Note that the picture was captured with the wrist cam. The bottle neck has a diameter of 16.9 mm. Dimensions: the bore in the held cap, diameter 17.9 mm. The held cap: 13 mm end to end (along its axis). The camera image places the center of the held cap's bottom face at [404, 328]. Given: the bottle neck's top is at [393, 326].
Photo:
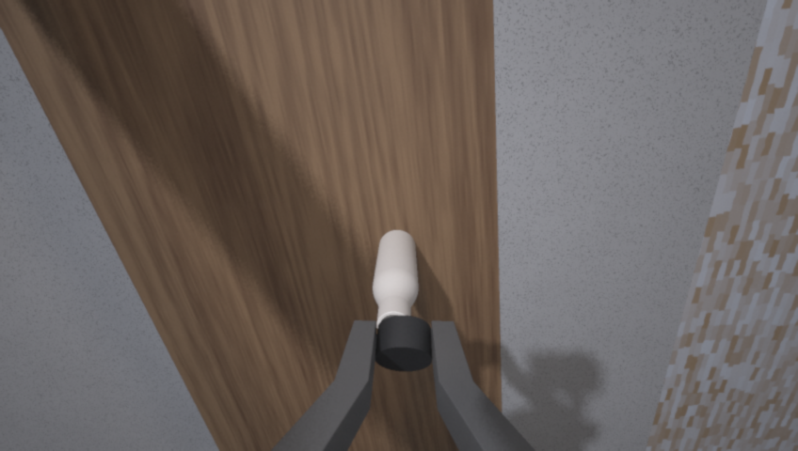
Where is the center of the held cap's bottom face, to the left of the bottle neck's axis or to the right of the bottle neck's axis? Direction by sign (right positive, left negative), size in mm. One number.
4.7
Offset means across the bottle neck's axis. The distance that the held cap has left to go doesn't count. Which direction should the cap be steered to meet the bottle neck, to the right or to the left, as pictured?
It should be steered to the left.
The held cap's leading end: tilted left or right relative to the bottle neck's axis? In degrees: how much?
1° right
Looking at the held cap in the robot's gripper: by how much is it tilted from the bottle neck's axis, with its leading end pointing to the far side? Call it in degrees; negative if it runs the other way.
-22
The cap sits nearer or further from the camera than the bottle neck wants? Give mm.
Nearer, 15.1 mm.
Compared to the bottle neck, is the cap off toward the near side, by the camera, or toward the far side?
Toward the near side, 15.1 mm.
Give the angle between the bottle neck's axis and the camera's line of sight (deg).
40
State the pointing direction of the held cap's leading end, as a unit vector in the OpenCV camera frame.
[0.04, -0.70, 0.72]
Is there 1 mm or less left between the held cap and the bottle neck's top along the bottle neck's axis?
No
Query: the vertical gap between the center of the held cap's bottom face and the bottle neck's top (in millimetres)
19.9
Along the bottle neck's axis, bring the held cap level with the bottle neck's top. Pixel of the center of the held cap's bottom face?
[404, 300]
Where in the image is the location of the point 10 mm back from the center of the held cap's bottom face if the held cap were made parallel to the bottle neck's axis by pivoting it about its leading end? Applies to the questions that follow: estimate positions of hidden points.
[404, 346]
